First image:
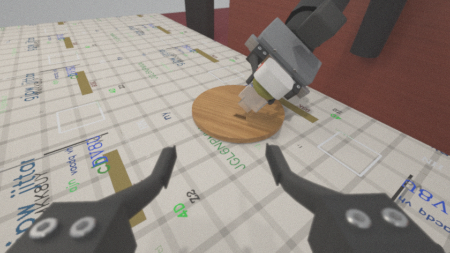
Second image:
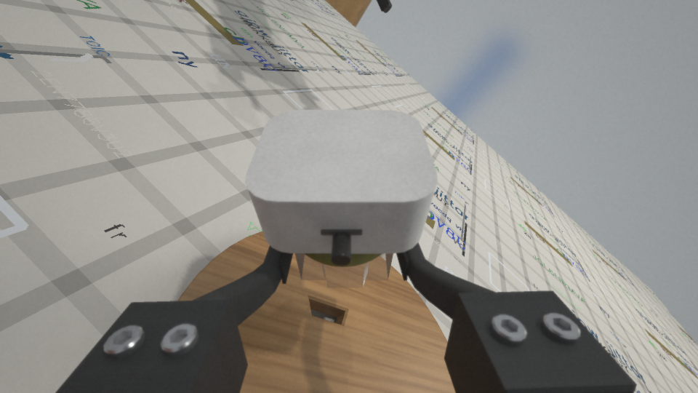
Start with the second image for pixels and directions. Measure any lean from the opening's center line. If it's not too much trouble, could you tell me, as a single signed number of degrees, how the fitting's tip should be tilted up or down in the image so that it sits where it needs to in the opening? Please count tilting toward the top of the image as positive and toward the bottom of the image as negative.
+21°

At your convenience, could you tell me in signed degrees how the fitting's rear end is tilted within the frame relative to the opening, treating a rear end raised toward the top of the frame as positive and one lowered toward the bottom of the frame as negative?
+21°

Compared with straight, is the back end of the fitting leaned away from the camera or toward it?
Toward the camera

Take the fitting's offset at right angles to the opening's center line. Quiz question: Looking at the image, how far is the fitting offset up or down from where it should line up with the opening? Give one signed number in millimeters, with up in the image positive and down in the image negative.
+5 mm

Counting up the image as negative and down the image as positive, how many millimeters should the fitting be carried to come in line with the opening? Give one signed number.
+5 mm
